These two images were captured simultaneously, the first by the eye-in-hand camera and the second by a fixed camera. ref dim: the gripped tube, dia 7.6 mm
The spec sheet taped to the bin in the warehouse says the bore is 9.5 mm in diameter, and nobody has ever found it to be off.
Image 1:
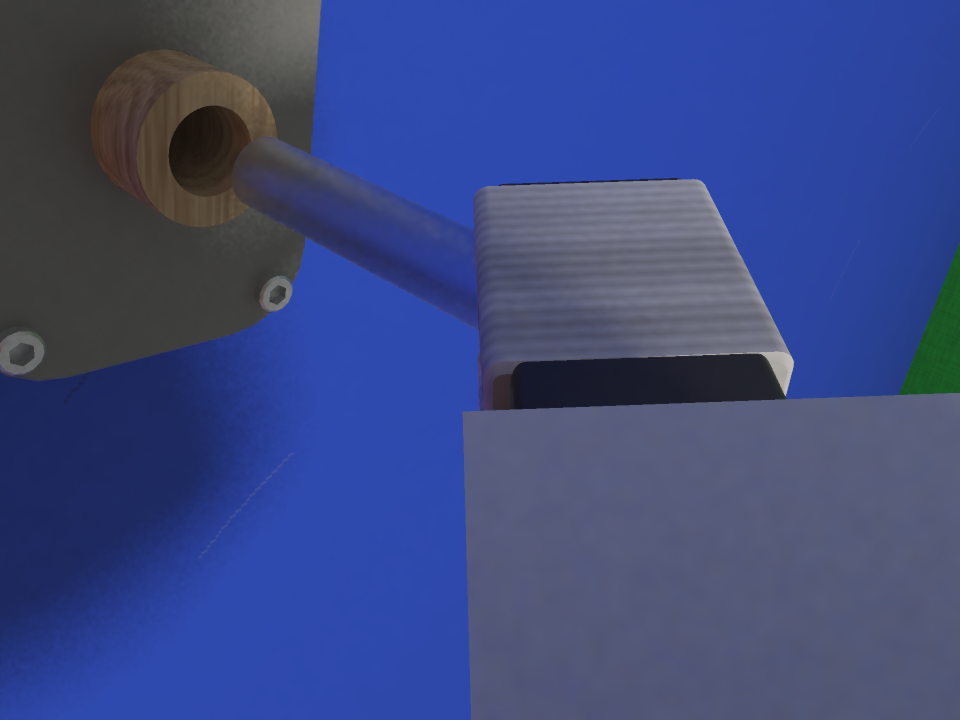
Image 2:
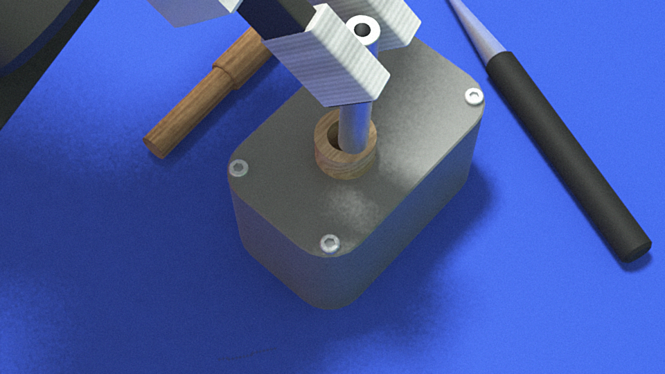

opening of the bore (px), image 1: (211, 152)
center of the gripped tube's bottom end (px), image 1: (262, 172)
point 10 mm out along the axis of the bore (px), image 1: (268, 182)
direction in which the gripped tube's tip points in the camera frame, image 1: [-0.75, -0.42, 0.52]
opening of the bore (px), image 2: (345, 135)
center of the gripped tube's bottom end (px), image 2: (353, 140)
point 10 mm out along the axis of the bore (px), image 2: (345, 115)
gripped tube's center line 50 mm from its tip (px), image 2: (362, 30)
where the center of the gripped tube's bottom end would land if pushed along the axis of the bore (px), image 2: (352, 147)
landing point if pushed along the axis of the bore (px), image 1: (243, 162)
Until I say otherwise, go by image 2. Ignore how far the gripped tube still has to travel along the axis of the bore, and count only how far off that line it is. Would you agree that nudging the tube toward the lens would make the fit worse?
Yes
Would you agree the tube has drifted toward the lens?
Yes
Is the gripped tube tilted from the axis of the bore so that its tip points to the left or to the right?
left
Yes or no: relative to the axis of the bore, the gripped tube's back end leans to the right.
yes
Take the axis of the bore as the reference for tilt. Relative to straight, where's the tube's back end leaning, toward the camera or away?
It's leaning toward the camera.
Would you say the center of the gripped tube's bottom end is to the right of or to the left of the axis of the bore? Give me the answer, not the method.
right
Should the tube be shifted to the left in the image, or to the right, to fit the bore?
It should be shifted to the left.
